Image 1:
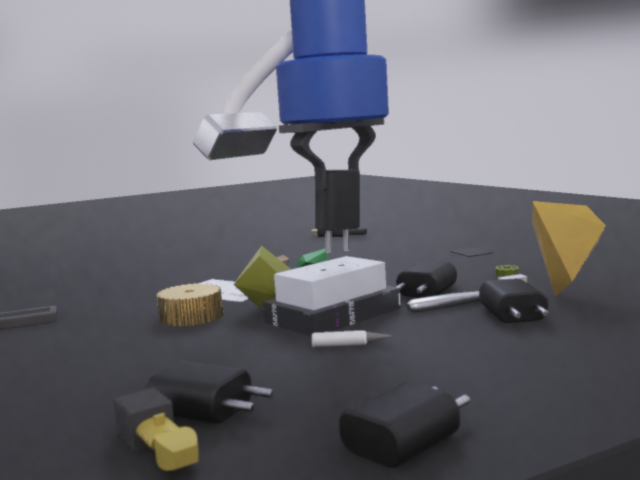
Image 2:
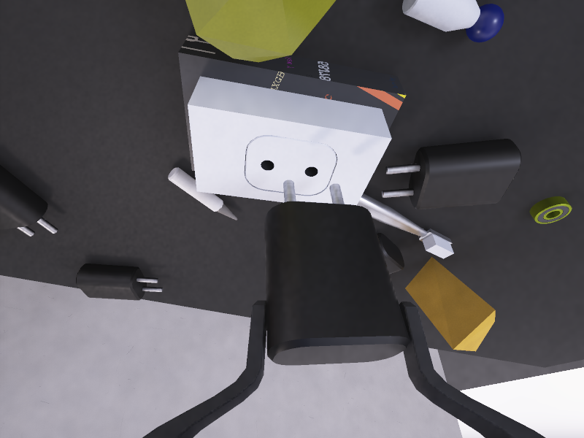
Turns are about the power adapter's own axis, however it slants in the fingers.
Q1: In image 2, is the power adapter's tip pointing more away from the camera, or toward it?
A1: away

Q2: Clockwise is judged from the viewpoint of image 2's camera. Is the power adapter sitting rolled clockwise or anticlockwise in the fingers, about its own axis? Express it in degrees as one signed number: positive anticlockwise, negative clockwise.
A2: -9.8

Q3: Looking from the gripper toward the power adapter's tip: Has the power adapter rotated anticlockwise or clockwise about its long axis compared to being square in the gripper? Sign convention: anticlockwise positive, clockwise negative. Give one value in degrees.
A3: -9.8

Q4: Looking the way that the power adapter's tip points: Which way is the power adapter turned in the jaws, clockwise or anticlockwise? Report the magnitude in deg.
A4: 9.8° clockwise
